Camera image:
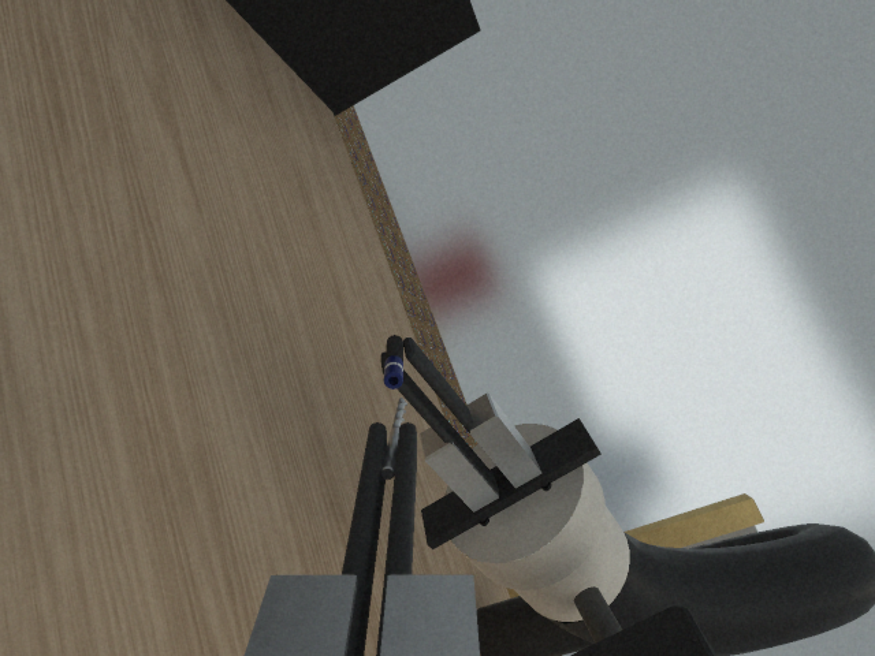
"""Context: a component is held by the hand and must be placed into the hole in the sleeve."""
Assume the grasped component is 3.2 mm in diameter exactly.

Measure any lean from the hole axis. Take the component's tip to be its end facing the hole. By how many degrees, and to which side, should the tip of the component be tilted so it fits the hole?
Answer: 4° to the left

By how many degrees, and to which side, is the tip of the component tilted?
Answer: 4° to the right

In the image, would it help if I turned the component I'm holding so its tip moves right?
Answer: No

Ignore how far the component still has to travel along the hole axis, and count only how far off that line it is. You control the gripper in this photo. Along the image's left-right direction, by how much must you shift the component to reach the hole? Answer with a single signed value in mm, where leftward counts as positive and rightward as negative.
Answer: +3 mm

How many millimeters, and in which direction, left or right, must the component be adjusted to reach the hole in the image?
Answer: 3 mm, left

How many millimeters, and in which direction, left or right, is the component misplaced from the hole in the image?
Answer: 3 mm, right

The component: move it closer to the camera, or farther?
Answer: Closer

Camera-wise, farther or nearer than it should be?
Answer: Farther

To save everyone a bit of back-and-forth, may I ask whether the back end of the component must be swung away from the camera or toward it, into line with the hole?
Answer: Away

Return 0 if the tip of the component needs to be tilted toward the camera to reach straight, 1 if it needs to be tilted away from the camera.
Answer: 0
